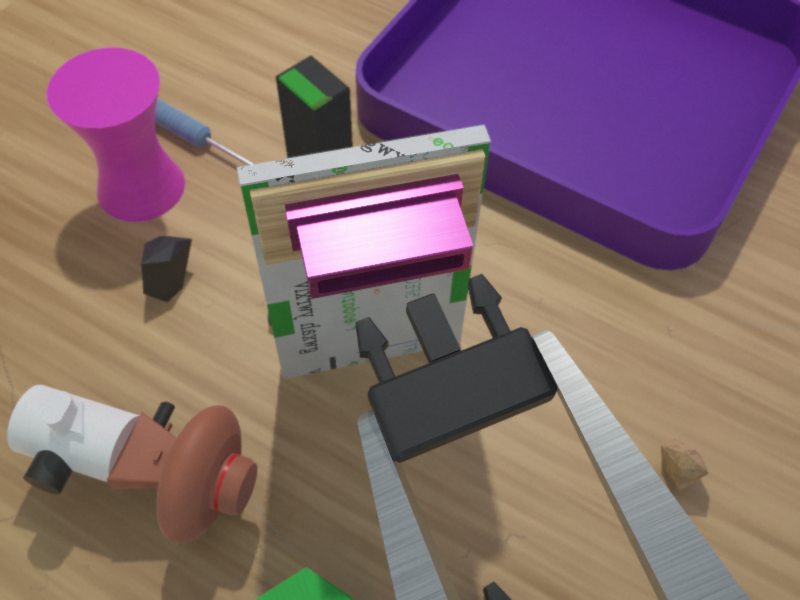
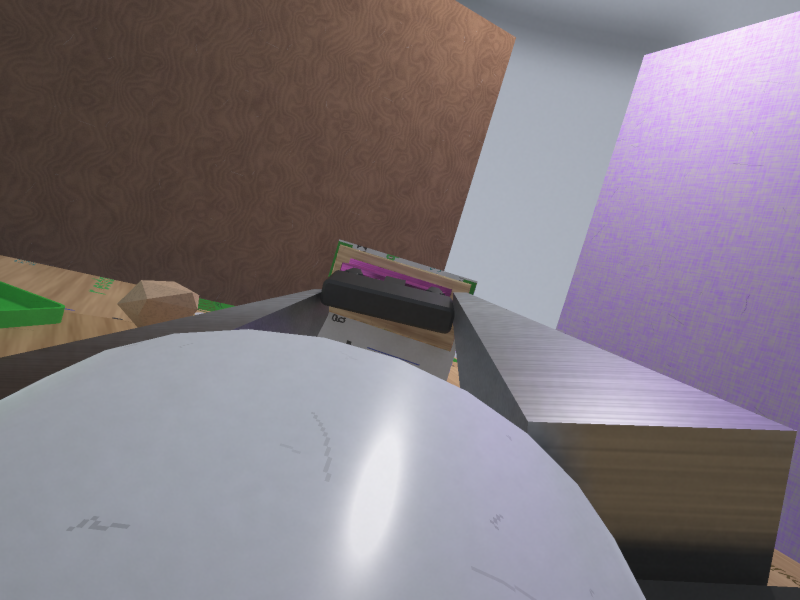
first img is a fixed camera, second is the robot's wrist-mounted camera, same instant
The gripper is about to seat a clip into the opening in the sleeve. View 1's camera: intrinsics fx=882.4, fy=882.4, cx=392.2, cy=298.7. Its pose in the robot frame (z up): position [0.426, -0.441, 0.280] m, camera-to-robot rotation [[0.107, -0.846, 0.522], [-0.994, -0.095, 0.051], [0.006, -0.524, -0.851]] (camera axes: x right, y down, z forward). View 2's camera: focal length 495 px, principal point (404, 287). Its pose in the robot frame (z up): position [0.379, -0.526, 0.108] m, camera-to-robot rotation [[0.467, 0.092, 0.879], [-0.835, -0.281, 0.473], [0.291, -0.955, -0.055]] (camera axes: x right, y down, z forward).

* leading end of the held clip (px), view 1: (419, 301)
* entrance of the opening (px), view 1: (391, 273)
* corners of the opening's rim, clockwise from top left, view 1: (317, 281), (464, 253), (462, 266), (318, 294)
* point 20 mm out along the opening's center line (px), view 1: (410, 341)
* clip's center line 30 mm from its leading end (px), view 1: (470, 413)
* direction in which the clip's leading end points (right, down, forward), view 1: [-0.38, -0.86, 0.34]
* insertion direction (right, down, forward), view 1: [-0.23, -0.83, 0.51]
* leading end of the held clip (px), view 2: (394, 284)
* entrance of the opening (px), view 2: (387, 289)
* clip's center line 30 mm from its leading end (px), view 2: (388, 304)
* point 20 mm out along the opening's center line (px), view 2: (376, 290)
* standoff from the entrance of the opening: 11.5 mm
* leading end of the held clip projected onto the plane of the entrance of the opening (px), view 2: (400, 284)
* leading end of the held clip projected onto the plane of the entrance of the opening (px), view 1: (408, 262)

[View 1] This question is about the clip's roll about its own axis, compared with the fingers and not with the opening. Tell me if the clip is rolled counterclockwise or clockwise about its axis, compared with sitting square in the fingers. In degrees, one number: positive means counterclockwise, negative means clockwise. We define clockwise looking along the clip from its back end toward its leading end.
-12

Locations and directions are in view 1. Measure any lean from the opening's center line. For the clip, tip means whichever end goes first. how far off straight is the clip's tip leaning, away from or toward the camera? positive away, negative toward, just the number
-11°

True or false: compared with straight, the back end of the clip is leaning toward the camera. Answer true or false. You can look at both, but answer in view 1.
false

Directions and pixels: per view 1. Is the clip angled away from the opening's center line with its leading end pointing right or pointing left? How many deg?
left, 8°

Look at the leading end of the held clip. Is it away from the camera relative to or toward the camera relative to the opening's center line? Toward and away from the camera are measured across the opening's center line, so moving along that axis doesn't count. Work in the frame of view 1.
toward

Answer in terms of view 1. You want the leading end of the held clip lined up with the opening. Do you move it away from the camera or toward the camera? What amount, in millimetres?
away, 2.7 mm

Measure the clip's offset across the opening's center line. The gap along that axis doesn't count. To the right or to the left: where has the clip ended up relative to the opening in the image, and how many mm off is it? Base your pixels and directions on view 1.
To the right, 4.7 mm

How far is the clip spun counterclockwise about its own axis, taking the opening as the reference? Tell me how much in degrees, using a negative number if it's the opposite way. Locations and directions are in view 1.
3

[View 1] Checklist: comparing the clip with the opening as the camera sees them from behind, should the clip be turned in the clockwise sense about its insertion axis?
Yes

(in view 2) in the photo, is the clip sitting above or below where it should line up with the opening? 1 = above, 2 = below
1
